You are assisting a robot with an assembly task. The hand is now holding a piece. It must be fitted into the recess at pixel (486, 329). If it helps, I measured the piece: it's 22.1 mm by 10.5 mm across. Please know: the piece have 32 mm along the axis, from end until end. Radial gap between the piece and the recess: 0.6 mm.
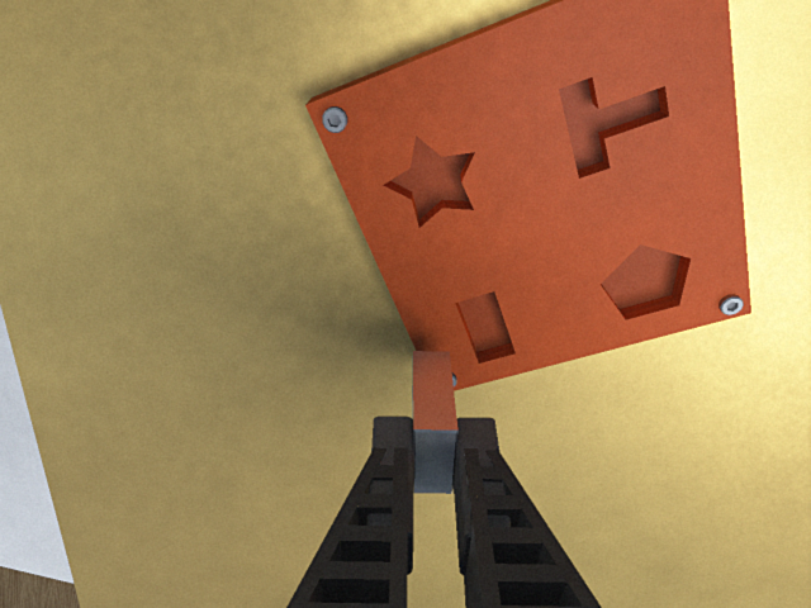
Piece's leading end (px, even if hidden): [429, 380]
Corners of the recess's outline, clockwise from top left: [455, 303], [494, 291], [515, 353], [478, 363]
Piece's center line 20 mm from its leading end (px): [432, 428]
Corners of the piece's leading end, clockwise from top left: [414, 351], [447, 351], [444, 407], [413, 407]
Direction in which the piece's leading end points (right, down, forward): [0.01, -0.52, 0.86]
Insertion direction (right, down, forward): [0.04, -0.52, 0.85]
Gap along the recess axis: 8.7 mm
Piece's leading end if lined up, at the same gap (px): [489, 346]
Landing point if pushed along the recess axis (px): [429, 362]
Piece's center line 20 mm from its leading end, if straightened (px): [430, 428]

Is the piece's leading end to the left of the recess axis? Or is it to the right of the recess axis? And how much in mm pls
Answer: 17.7 mm left

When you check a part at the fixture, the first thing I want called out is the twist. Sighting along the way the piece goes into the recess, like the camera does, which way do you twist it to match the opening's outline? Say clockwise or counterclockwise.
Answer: counterclockwise

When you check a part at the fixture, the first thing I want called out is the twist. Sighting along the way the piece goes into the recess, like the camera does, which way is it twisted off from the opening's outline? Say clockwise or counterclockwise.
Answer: clockwise

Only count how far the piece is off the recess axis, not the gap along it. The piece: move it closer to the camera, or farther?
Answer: Closer

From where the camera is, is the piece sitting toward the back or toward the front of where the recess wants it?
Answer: back
